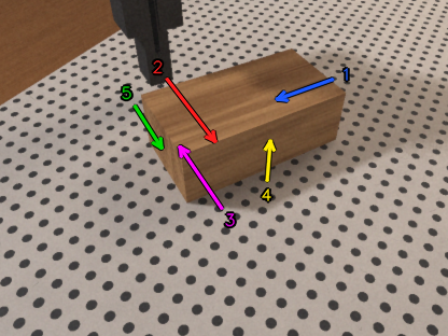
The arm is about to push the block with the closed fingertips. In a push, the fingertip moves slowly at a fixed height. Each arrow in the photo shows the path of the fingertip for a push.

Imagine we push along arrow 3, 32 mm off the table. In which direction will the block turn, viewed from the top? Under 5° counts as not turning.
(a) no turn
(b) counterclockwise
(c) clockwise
c
